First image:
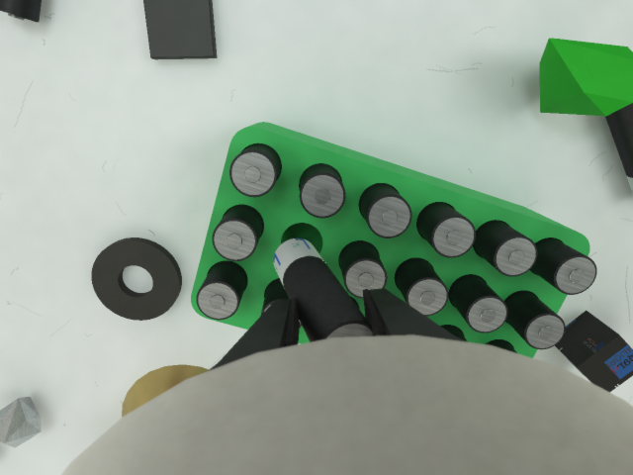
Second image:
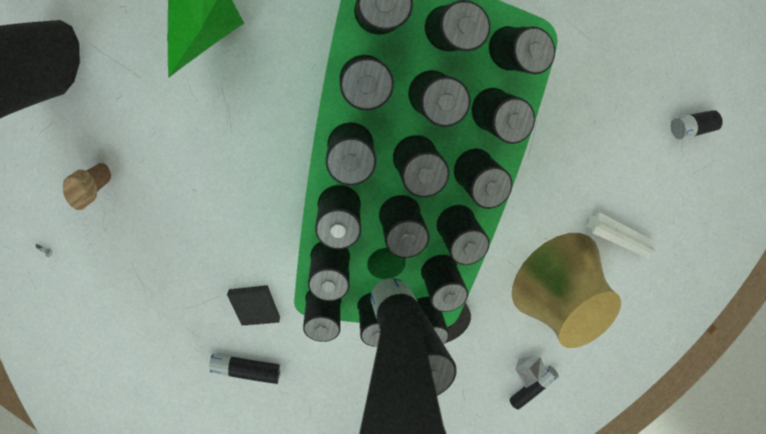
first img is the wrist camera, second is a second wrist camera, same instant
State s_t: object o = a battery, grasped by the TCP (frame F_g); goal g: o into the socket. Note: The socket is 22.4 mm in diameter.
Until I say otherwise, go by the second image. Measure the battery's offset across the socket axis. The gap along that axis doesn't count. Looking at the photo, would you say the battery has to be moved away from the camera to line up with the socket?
No
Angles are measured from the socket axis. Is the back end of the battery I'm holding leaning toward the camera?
Yes.
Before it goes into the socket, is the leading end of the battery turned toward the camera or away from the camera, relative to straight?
away
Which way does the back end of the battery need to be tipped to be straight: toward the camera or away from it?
The back end needs to be tipped away from the camera.
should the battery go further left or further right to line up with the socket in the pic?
further right
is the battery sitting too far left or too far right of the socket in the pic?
too far left
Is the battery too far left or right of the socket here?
left
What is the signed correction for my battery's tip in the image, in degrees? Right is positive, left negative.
6°
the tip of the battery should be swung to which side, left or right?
right
